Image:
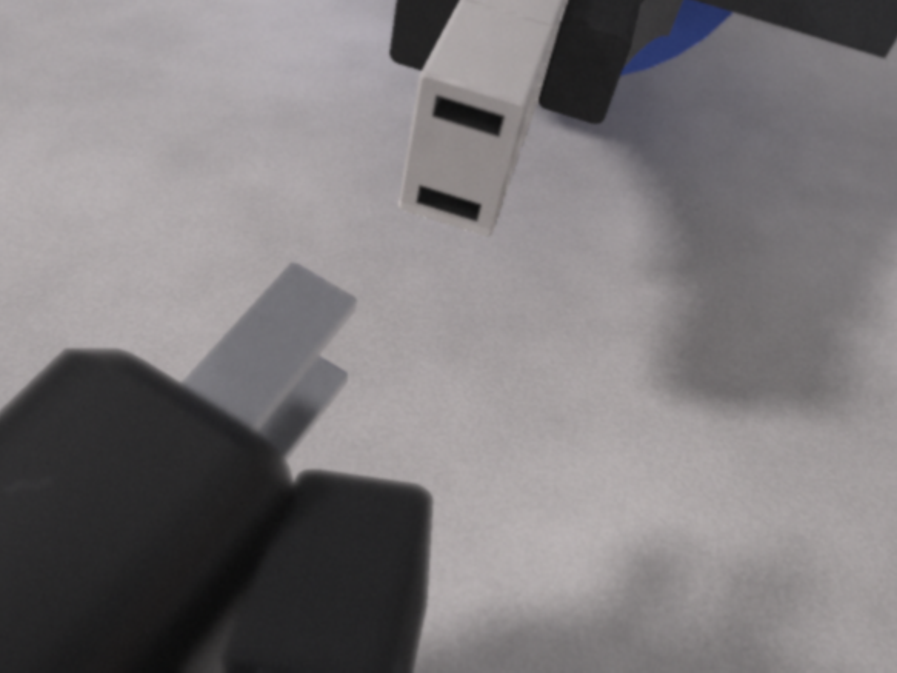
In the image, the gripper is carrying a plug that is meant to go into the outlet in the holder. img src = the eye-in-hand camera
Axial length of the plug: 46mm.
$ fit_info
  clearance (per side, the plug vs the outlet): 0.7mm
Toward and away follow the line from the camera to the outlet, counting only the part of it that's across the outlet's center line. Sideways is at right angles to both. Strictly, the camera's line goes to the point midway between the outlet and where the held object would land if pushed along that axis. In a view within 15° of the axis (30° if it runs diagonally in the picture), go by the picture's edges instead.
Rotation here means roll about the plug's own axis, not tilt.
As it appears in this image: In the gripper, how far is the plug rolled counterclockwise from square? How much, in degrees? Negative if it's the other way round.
-10
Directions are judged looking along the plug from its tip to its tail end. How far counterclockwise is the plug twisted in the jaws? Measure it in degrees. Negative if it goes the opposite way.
10
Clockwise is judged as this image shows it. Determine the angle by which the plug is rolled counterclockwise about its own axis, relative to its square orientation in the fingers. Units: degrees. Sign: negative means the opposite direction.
-10
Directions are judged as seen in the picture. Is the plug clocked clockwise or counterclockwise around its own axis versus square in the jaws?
Clockwise
